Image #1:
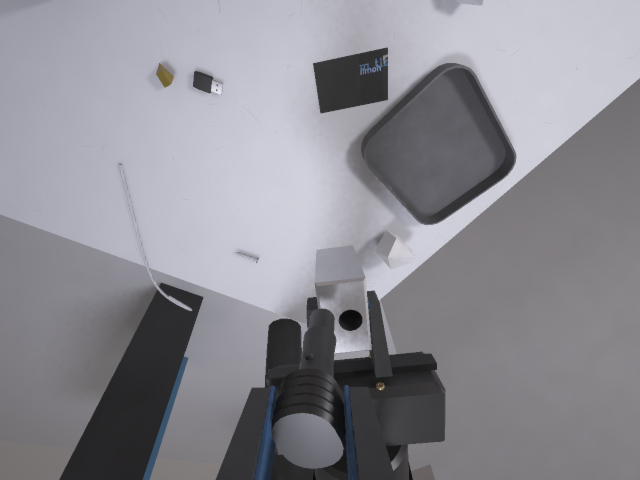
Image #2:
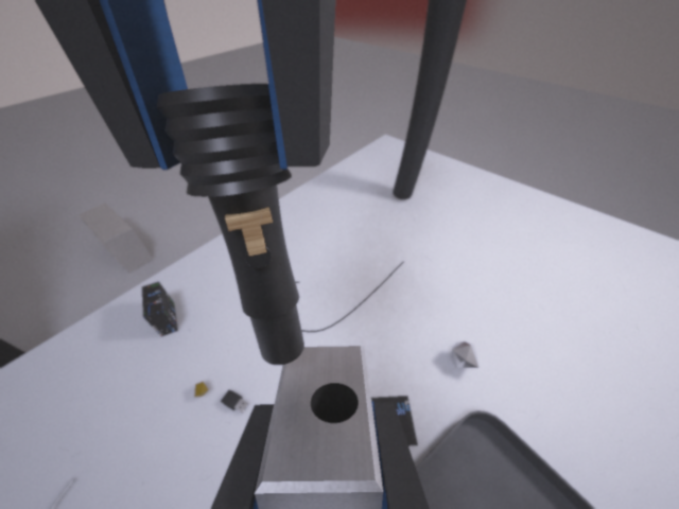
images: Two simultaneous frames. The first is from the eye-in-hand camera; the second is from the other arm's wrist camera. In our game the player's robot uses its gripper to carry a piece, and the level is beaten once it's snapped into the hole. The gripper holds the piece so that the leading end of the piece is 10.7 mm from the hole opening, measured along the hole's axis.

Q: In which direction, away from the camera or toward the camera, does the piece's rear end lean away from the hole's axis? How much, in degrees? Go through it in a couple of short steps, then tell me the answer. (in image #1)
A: Leading end at [322, 318]
50 mm back along its center line: [312, 400]
If it were straight, that would be at [323, 394]
The difference has a component of 5.7 px away from the camera
At about 2.35 px/mm, that's 5.7 / 2.35 = 2.4 mm
Its rear end leans asin(2.4 / 50) = 3° that way, so its leading end points toward the camera
So: 3 degrees away

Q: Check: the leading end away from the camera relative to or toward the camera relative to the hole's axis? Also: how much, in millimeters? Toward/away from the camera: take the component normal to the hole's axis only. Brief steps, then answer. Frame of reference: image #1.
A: Image #1: leading end at [322, 318], hole at [350, 320]
Image #2: leading end at [283, 349], hole at [334, 401]
Let g be the gap along the axis, d the offset away from image #1's camera, and s the offset to the right in image #1
s ≈ -14.8 mm
In image #1 it looks -3.3 mm out along the axis: 0.52 g + 0.85 d + 0.08 s = -3.3
In image #2 it looks 14.4 mm out along the axis: 0.64 g - 0.77 d - 0.04 s = 14.4
Solving: g = 10.7 mm, d = -9.0 mm
So: 9.0 mm toward

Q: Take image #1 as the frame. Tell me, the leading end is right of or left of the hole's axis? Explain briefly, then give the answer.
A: Leading end at [322, 318], hole at [350, 320]
Gap along the axis ≈ 10.7 mm
Pushed straight in, it lands at [322, 308]
Its miss has a component of 26.8 px left
Scale that way ≈ 1.81 px/mm
Offset = 26.8 / 1.81 = 14.8 mm
So: Left
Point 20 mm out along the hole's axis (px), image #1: [354, 341]
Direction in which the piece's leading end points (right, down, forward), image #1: [0.09, -0.35, 0.93]
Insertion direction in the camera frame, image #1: [0.02, -0.30, 0.95]
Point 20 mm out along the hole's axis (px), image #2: [332, 345]
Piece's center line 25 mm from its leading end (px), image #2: [264, 275]
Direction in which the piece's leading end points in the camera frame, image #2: [0.10, 0.87, 0.48]
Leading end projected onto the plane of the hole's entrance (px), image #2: [286, 376]

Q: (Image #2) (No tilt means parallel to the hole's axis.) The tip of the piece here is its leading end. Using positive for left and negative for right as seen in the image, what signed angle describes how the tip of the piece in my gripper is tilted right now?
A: -5°

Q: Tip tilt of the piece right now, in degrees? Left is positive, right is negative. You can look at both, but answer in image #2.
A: -5°
